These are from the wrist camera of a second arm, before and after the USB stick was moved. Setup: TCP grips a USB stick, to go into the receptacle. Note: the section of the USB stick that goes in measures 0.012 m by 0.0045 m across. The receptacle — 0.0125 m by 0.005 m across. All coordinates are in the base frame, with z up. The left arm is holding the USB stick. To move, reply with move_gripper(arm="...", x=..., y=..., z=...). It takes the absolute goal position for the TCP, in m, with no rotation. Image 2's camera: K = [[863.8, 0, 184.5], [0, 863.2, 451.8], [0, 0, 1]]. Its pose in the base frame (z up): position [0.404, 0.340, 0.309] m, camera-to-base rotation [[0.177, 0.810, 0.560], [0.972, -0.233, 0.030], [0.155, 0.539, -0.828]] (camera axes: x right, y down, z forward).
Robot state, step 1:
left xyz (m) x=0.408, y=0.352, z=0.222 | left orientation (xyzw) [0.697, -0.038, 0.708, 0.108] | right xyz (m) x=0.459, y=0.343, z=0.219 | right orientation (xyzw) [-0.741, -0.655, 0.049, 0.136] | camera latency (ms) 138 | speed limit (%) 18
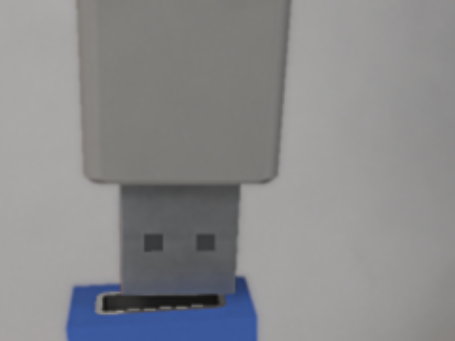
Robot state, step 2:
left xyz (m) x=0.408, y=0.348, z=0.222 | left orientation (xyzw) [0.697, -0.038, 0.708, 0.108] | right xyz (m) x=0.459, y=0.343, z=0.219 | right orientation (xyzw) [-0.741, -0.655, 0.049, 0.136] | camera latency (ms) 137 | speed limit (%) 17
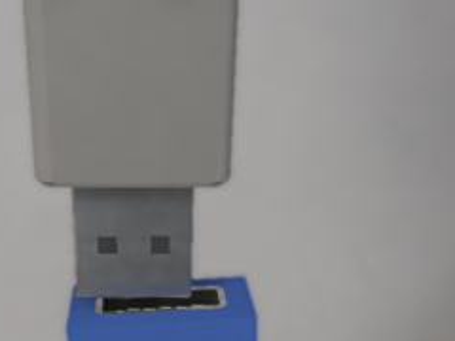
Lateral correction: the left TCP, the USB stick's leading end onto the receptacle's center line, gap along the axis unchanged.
move_gripper(arm="left", x=0.408, y=0.351, z=0.222)
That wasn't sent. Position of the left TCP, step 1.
x=0.408, y=0.352, z=0.222
